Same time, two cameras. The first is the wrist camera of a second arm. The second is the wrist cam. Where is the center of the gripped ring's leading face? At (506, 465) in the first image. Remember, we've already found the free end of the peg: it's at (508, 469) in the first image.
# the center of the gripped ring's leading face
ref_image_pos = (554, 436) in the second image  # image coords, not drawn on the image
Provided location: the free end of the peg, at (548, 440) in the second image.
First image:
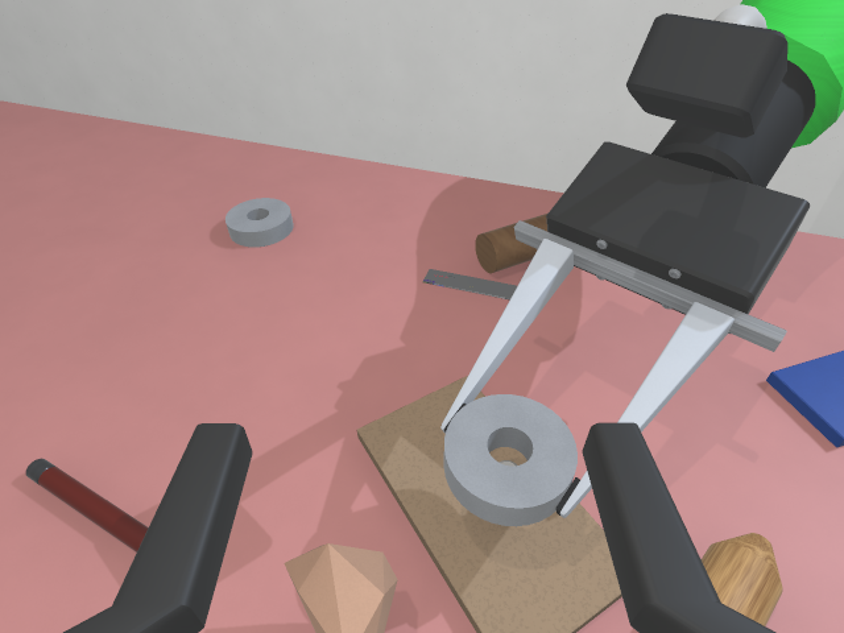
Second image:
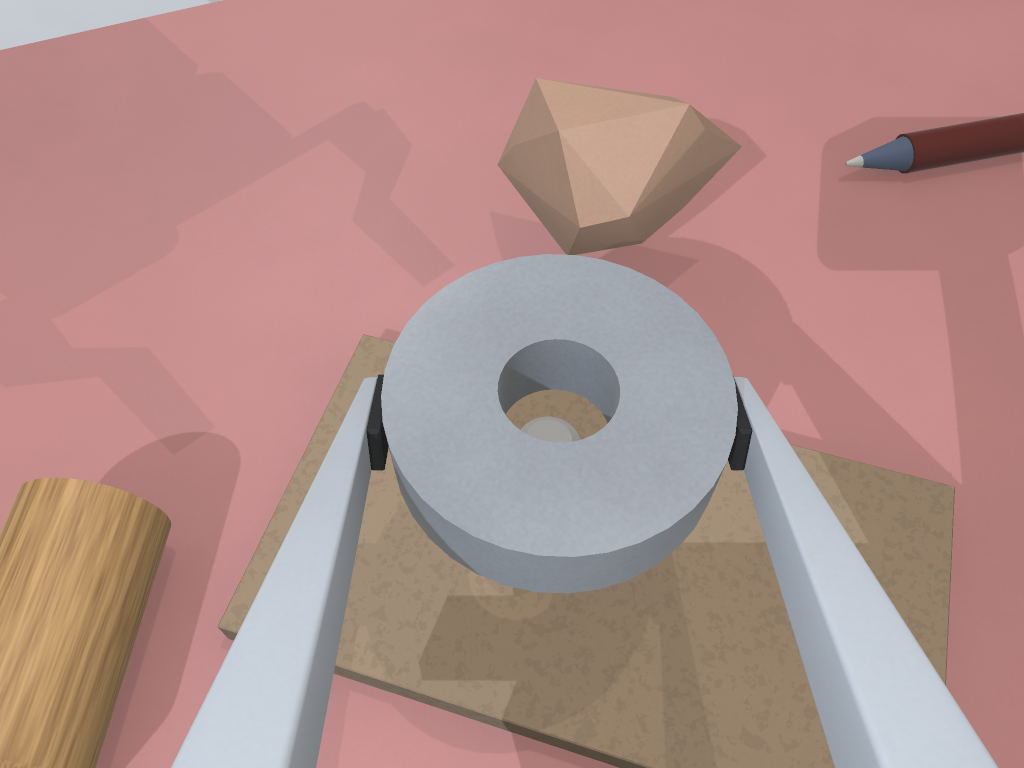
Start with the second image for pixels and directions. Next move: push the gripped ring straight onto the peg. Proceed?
Yes. It's lined up and straight, so push it straight on.
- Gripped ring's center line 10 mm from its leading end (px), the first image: (509, 452)
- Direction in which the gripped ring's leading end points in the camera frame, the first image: [0.02, 0.73, 0.68]
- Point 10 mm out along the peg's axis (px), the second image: (550, 409)
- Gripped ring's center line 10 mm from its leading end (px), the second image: (557, 405)
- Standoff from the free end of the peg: 1.7 mm
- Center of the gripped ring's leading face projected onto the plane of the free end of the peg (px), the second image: (554, 441)
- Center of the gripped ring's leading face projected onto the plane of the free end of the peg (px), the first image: (506, 467)
